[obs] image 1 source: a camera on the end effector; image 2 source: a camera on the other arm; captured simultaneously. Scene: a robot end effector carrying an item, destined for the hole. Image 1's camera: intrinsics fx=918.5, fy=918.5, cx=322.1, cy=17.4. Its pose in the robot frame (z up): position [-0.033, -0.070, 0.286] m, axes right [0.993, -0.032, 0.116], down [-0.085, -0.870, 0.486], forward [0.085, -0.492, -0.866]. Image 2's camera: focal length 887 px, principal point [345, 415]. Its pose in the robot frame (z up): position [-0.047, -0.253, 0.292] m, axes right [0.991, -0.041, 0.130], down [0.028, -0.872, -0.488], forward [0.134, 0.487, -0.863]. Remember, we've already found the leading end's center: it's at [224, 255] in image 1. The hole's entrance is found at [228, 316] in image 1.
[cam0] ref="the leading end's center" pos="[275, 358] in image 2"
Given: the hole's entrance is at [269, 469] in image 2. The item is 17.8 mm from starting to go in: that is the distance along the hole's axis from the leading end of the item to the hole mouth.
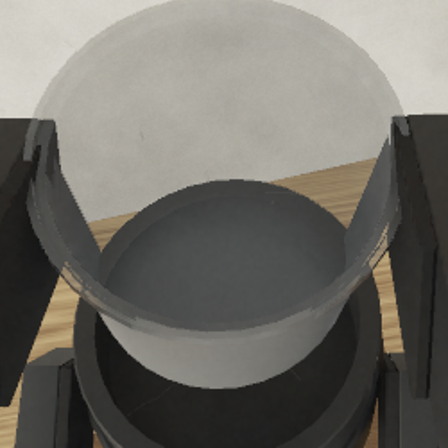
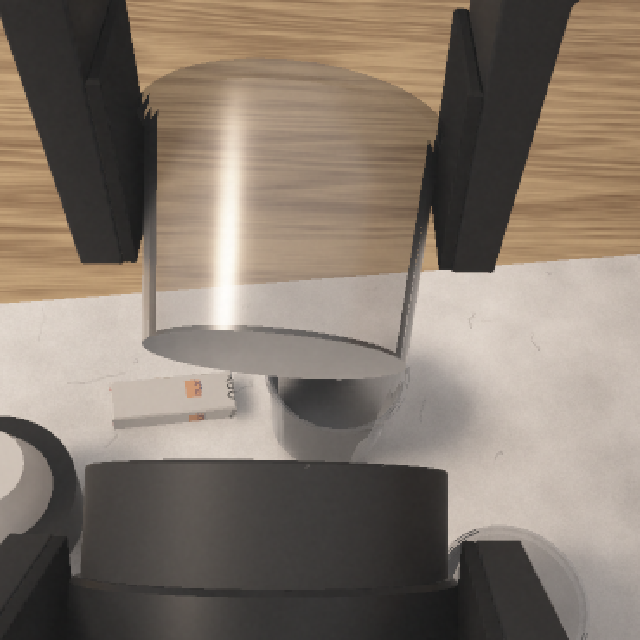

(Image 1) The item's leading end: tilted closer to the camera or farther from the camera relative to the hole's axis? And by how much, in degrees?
Farther, 1.1 degrees
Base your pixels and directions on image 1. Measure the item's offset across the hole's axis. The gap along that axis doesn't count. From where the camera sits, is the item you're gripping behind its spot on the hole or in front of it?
Behind
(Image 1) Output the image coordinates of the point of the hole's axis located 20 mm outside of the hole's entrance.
[220, 272]
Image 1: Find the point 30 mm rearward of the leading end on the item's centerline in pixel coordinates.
[222, 168]
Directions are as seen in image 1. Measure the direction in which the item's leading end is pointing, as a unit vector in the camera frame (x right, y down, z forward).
[-0.08, 0.60, 0.79]
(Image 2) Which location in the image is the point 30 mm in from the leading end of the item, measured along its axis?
[290, 174]
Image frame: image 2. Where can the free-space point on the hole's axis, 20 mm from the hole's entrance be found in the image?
[272, 340]
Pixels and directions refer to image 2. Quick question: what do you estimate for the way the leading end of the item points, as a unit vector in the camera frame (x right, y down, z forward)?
[-0.07, 0.99, -0.10]
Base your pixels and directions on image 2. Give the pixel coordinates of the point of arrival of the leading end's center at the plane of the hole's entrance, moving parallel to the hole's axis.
[272, 471]
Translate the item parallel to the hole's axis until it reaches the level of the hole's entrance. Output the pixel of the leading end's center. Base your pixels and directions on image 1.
[231, 296]
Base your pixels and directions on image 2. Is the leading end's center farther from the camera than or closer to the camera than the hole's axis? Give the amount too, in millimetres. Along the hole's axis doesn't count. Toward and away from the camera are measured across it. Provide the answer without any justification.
Farther, 3.6 mm
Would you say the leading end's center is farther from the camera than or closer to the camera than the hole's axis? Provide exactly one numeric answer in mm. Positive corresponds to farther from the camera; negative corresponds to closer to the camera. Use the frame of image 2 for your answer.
3.6
